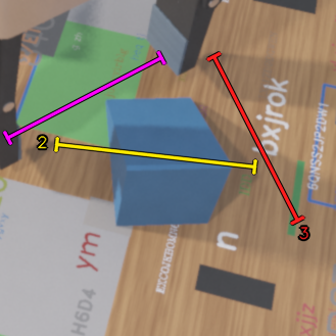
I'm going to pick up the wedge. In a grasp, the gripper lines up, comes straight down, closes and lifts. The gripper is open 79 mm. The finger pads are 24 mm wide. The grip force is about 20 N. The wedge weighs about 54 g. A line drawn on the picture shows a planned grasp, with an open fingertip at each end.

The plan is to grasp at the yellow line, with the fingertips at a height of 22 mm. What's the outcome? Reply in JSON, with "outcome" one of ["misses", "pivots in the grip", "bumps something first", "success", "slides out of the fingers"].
{"outcome": "success"}
